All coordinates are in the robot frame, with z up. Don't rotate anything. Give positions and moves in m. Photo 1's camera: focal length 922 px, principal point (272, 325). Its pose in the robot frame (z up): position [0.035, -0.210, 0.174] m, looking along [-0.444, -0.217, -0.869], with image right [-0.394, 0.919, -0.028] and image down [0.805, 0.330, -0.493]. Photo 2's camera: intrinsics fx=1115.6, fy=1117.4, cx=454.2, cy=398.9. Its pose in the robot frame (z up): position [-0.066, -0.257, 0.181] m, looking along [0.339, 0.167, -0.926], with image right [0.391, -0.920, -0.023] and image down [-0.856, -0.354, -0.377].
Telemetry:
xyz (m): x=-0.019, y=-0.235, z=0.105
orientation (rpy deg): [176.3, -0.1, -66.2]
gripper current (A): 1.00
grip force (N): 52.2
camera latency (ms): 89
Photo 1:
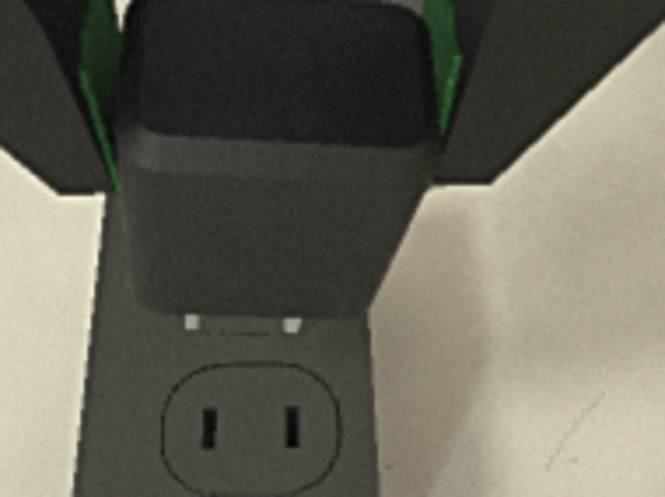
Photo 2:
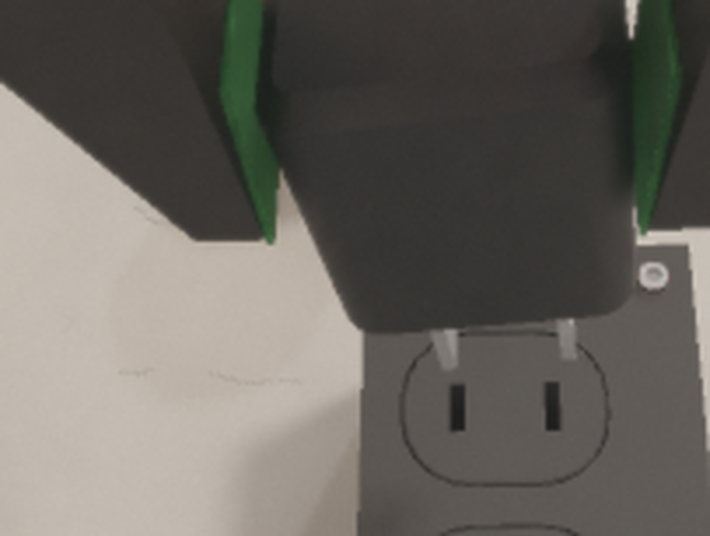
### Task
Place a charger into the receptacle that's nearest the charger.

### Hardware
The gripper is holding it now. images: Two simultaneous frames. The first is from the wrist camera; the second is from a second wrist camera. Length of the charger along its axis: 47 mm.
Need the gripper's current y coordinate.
-0.235

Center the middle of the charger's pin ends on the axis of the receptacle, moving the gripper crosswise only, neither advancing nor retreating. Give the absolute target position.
x=-0.015, y=-0.234, z=0.105

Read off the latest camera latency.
89 ms
